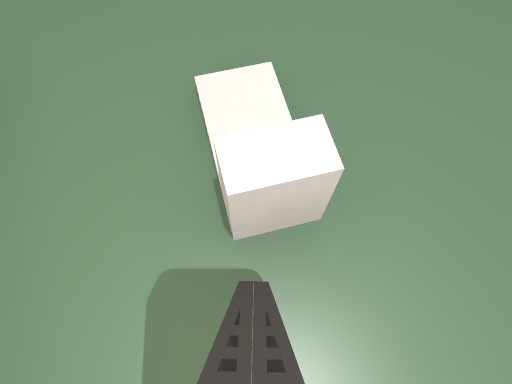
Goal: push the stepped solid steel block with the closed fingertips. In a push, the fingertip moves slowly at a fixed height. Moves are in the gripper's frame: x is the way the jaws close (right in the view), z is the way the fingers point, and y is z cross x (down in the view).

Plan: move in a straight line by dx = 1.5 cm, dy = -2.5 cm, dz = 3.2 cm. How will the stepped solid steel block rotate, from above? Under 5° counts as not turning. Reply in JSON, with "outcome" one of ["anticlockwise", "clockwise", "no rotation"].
{"outcome": "anticlockwise"}

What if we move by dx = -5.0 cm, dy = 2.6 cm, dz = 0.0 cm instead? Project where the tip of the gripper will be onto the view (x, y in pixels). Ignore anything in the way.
(96, 350)

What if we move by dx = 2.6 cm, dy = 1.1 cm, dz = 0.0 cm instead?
(339, 320)

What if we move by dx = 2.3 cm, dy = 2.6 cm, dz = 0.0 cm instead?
(324, 355)

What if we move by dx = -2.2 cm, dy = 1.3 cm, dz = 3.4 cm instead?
(196, 253)

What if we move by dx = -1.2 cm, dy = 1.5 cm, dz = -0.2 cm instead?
(212, 331)

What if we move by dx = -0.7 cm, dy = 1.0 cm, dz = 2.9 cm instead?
(235, 256)
